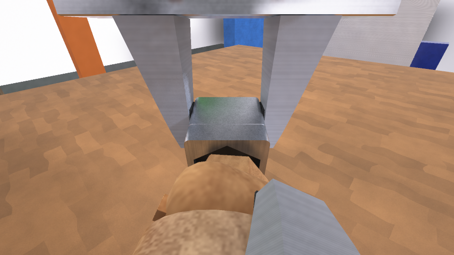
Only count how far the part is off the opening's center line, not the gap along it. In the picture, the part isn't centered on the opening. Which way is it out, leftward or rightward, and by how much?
Rightward, 2.0 mm
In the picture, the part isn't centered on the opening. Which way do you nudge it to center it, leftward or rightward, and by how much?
Leftward, 2.0 mm
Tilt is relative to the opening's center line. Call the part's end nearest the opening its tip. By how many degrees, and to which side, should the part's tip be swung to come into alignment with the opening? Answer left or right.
10.2 degrees, left
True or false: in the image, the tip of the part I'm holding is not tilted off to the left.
True
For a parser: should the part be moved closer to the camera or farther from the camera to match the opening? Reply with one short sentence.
It should be moved farther from the camera.
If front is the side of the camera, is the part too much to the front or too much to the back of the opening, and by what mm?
Too much to the front, 1.6 mm.
